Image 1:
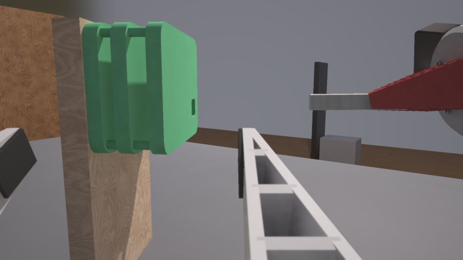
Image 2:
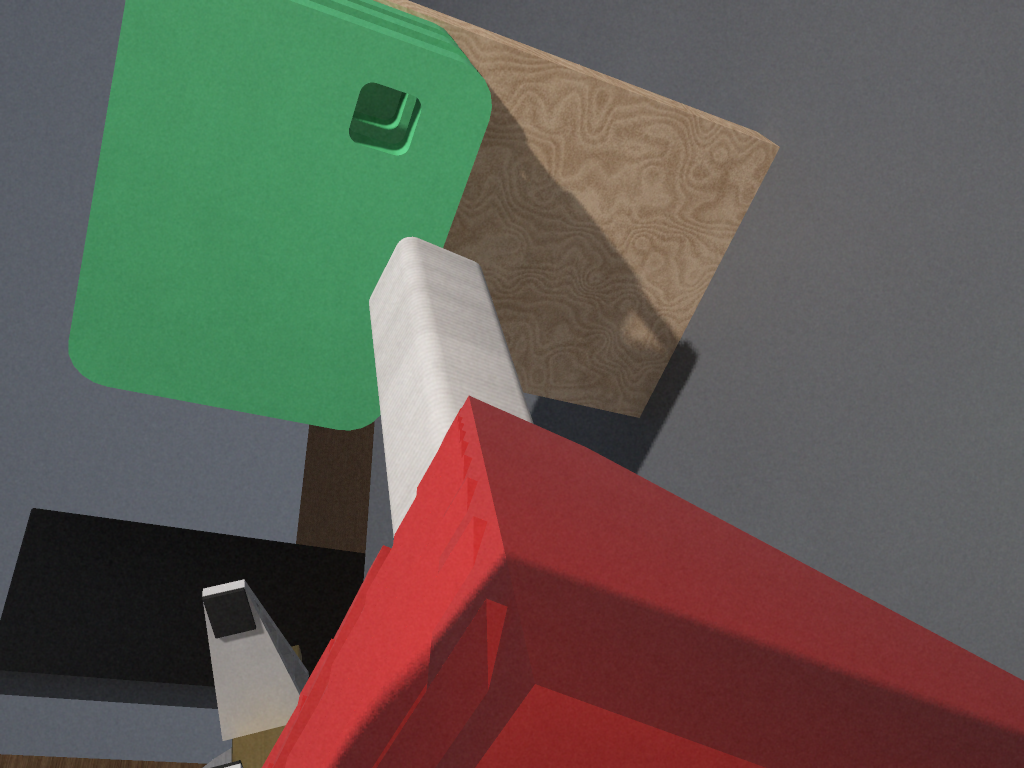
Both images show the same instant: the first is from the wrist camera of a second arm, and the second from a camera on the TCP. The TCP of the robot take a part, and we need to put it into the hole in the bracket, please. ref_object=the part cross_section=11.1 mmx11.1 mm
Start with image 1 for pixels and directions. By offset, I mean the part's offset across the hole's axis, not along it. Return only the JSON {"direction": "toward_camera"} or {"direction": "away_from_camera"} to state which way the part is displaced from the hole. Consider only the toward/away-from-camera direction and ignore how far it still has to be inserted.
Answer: {"direction": "away_from_camera"}
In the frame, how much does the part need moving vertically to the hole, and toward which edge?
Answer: 4.5 mm, toward the bottom edge
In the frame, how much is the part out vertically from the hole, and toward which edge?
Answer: 4.5 mm, toward the top edge
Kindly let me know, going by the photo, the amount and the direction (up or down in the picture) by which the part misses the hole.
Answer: Up, 4.5 mm
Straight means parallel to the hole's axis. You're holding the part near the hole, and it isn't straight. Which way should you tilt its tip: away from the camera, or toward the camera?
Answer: toward
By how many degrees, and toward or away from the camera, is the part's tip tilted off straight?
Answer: 2.8 degrees, away from the camera.
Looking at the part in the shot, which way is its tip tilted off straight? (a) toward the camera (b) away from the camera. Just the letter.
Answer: b
